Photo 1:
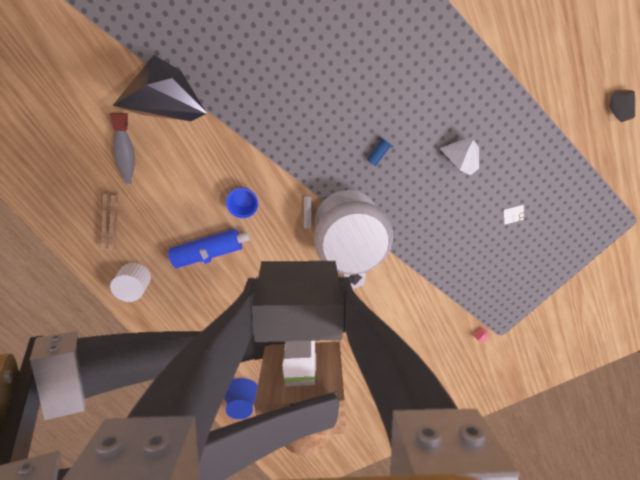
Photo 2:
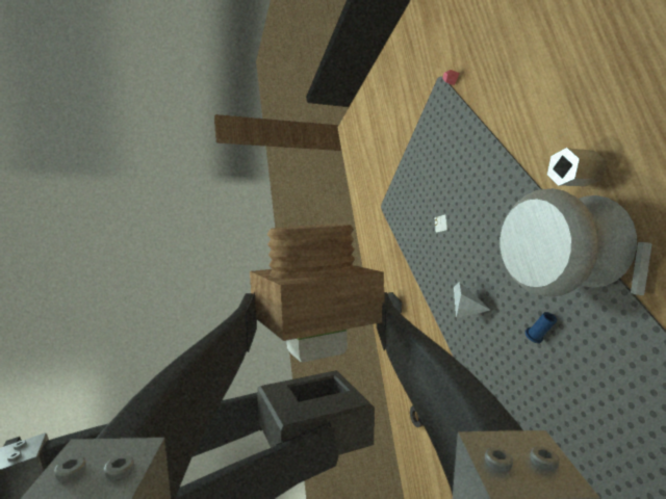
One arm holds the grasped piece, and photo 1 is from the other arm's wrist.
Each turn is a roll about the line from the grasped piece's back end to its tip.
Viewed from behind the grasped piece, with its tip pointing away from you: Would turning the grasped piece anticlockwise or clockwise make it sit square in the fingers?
Clockwise
